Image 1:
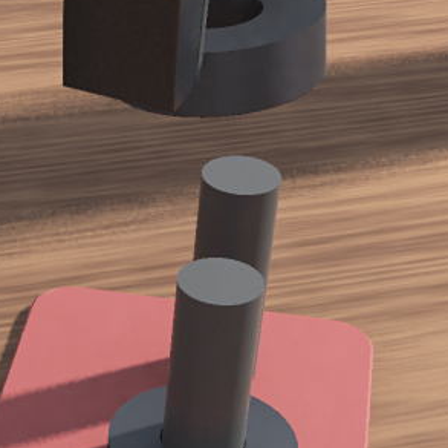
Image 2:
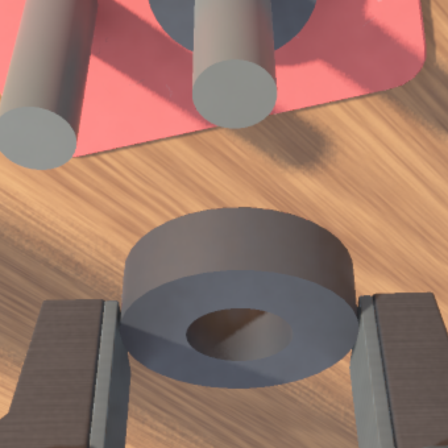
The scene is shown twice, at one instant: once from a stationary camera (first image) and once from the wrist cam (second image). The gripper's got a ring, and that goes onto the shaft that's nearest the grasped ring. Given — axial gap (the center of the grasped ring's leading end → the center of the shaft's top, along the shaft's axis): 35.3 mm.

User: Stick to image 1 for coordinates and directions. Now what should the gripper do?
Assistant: Tilt the ring's back end 7° right and 3° to the near side, pivoting on its leading end. Shift the ring 4.2 mm right and 1.2 mm to the near side. Then guide it straight on.
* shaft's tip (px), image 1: (220, 281)
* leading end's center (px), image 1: (215, 73)
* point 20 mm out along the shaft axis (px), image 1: (233, 170)
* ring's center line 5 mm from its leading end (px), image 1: (214, 41)
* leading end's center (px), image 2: (239, 275)
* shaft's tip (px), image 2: (234, 95)
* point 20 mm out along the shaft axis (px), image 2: (236, 178)
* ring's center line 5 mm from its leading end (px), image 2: (239, 305)
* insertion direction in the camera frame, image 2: [-0.03, -0.76, 0.65]
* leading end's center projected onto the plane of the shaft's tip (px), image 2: (235, 116)
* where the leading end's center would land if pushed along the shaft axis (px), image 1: (194, 274)
